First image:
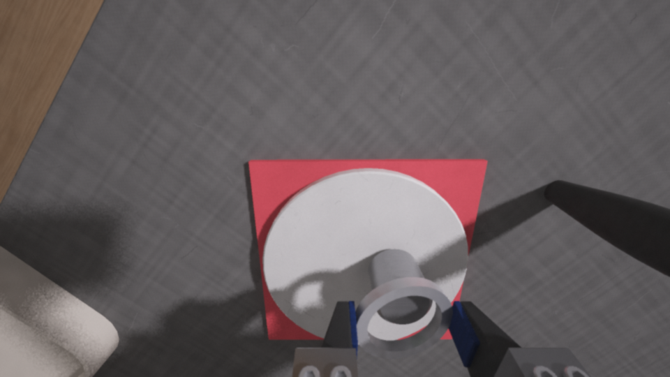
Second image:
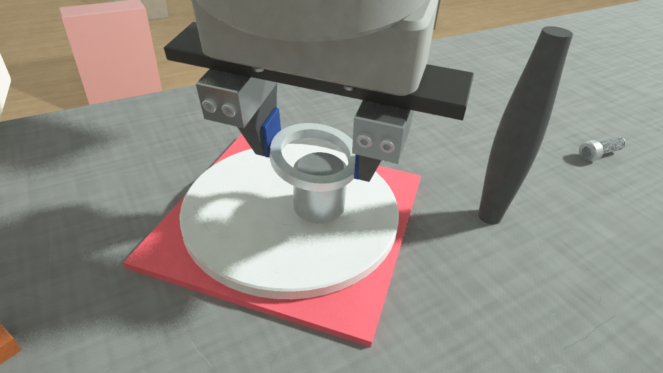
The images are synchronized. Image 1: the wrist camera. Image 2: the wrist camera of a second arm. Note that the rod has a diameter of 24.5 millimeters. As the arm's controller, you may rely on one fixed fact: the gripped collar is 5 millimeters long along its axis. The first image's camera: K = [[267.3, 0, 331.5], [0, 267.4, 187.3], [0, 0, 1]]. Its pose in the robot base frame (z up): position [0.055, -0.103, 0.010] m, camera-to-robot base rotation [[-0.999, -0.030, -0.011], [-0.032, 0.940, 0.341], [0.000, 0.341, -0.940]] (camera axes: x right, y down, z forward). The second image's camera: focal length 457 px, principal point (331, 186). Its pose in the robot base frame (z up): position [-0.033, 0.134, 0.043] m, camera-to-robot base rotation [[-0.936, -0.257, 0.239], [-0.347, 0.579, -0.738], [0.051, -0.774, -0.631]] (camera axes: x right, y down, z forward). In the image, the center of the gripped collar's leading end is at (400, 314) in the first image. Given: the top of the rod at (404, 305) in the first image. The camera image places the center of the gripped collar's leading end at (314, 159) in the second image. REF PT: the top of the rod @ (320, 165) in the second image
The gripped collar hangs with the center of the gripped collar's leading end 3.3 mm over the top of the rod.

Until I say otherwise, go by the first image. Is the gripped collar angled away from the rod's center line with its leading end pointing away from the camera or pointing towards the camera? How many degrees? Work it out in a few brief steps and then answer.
If it were straight, the gripped collar would be seen about 47° from end-on
It's seen about 53° from end-on
Its tail end leans 53 - 47 = 6° away from the camera, so its leading end points towards the camera
So: Towards, 6°

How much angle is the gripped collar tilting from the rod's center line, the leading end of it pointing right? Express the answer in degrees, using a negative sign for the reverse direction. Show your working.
Leading end at (400, 314)
10 mm back along its center line: (410, 336)
If it were straight, that would be at (406, 335)
The difference has a component of 2.9 px right
At about 2.71 px/mm, that's 2.9 / 2.71 = 1.1 mm
Its tail end leans asin(1.1 / 10) = 6° that way, so its leading end points left
So: -6

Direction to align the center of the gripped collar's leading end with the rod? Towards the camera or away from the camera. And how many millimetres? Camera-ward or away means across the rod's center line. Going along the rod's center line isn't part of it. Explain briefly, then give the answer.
The first image: leading end at (400, 314), rod at (404, 305)
The second image: leading end at (314, 159), rod at (320, 165)
Let g be the gap along the axis, d the offset away from the first image's camera, and s the offset to the right in the first image
s ≈ -2.8 mm
In the first image it looks 2.6 mm out along the axis: 0.71 g + 0.7 d + 0.01 s = 2.6
In the second image it looks 2.4 mm out along the axis: 0.8 g - 0.6 d + 0.01 s = 2.4
Solving: g = 3.3 mm, d = 0.4 mm
So: Towards, 0.4 mm

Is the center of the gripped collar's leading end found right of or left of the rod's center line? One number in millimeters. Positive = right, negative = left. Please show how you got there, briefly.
Leading end at (400, 314), rod at (404, 305)
Gap along the axis ≈ 3.3 mm
Pushed straight on, it lands at (398, 308)
Its miss has a component of 6.9 px left
Scale that way ≈ 2.41 px/mm
Offset = 6.9 / 2.41 = 2.9 mm
So: -2.9

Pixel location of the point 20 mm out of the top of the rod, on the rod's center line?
(419, 349)

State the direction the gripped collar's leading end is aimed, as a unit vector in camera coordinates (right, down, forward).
[-0.13, -0.40, 0.91]

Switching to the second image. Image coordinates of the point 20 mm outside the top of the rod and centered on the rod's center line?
(322, 126)

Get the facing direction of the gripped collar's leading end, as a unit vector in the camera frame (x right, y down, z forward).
[-0.16, 0.70, 0.70]

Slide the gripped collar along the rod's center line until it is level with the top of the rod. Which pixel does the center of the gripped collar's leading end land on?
(314, 165)

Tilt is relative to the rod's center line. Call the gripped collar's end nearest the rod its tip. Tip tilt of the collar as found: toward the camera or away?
As found, the tip is tilted 6° away from the camera.

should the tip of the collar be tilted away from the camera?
no
